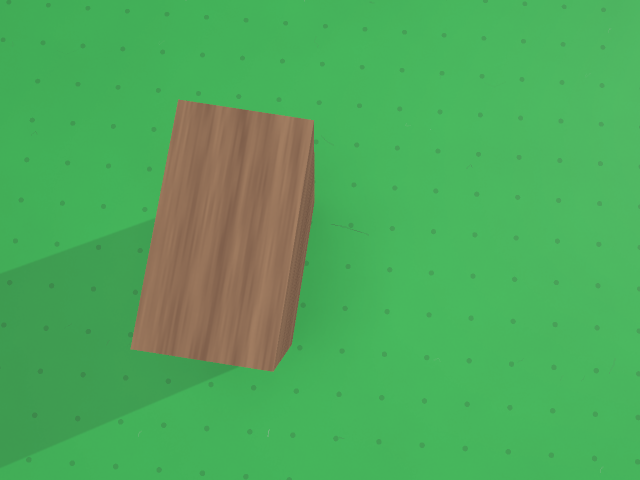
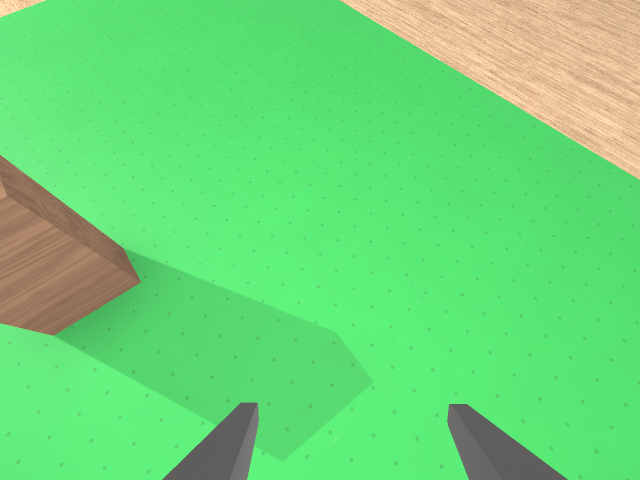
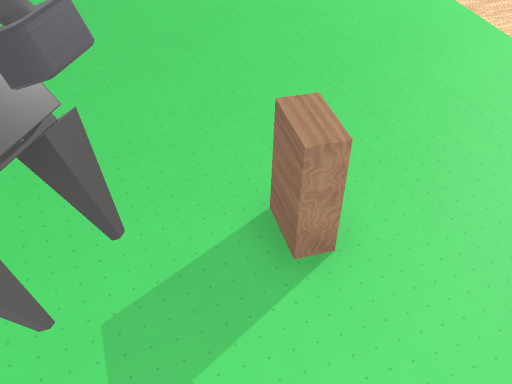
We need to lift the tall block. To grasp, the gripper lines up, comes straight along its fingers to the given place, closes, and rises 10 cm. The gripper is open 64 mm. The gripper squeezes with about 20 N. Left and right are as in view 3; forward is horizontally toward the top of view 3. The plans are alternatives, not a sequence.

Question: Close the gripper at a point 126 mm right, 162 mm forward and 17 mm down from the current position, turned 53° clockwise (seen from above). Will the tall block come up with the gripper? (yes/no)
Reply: yes

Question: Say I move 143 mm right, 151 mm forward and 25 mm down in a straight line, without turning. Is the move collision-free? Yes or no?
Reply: No

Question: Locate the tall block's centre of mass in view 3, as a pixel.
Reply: (306, 177)

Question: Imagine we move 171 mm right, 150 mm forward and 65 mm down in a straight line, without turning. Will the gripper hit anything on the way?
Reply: Yes.
